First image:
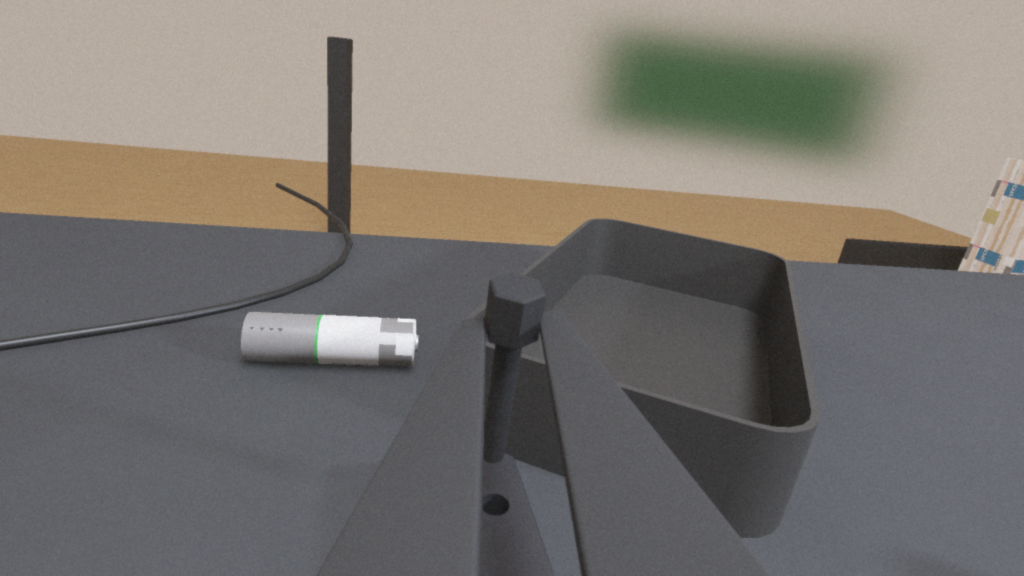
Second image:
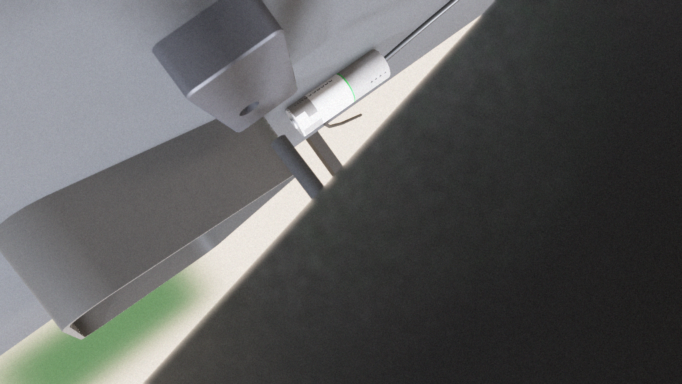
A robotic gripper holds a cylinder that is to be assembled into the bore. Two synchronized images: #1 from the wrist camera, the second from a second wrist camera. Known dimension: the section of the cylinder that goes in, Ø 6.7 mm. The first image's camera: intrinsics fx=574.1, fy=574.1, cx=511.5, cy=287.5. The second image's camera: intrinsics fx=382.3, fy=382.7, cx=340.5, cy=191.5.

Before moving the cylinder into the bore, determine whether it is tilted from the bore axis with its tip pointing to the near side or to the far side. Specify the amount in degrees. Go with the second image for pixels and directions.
Far side, 9°
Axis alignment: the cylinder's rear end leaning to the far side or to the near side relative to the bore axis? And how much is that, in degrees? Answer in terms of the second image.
Near side, 9°
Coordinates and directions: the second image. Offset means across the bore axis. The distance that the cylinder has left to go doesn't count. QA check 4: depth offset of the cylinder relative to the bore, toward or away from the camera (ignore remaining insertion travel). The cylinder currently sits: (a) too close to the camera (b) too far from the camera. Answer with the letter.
b
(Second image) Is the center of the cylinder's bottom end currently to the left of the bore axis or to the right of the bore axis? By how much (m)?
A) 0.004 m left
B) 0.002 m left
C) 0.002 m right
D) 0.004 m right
C
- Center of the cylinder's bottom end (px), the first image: (492, 454)
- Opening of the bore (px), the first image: (494, 504)
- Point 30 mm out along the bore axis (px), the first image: (506, 415)
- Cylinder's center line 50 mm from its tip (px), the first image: (515, 303)
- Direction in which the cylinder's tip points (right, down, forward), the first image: [-0.13, 0.85, 0.51]
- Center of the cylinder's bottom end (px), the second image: (278, 140)
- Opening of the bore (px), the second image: (249, 108)
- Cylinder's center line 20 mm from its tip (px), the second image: (309, 182)
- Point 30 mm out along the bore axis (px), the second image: (297, 175)
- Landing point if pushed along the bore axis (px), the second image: (254, 108)
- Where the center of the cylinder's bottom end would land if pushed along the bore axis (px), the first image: (486, 495)
